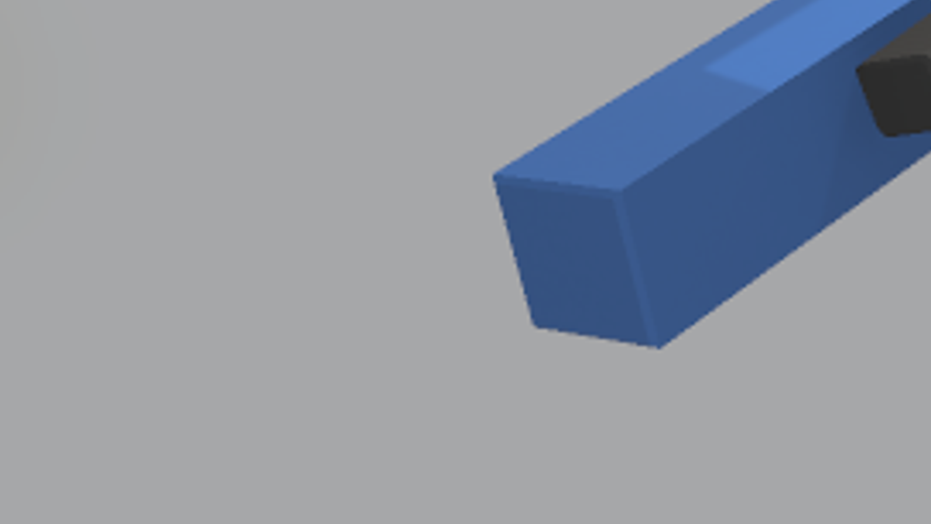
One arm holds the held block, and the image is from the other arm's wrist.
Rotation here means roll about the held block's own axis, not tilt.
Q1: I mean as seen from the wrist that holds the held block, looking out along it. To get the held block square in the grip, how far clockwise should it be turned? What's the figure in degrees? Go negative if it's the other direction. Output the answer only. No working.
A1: 12
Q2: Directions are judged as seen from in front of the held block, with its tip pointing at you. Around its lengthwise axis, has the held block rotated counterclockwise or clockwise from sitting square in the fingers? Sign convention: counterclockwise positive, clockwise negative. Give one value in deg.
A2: -12
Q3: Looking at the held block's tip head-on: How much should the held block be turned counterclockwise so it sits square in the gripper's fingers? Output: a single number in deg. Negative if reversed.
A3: 12
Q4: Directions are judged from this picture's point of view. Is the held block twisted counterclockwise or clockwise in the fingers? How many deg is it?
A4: clockwise, 12°
